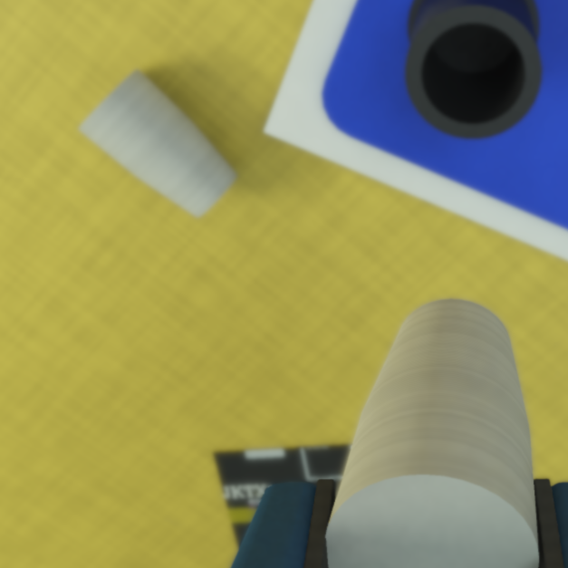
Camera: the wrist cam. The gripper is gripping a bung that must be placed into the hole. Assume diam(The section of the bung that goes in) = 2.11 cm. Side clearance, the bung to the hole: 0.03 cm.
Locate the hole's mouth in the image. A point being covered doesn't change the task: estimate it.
(473, 74)
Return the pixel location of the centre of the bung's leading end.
(453, 347)
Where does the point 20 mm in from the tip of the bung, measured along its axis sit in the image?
(443, 441)
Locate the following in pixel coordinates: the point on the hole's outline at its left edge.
(421, 74)
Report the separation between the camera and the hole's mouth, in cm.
19.2 cm
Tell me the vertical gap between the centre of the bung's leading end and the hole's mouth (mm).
76.8
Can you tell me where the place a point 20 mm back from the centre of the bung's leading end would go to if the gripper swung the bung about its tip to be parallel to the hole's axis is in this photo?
(450, 439)
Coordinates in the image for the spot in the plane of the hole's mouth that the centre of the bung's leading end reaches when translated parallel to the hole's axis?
(460, 148)
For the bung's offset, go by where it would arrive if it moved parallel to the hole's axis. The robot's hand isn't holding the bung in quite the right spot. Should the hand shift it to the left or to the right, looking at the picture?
It should shift it to the right.
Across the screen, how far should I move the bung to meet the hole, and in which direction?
2.3 mm to the right
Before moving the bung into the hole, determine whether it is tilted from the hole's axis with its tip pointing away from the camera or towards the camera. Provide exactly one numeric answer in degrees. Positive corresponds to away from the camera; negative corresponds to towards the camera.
-1
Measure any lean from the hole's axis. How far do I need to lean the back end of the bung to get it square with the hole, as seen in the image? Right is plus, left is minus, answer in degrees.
2°
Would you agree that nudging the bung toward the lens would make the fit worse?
No
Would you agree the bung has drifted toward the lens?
No
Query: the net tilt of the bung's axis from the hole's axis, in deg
3
